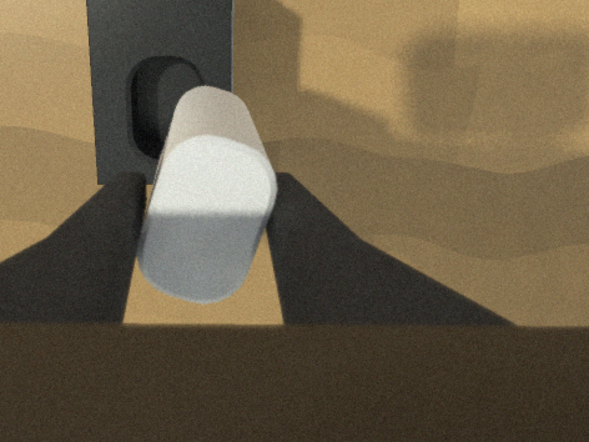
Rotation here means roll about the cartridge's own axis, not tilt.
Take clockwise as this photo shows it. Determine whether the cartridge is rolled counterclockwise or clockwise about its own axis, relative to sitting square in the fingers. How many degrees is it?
clockwise, 18 deg
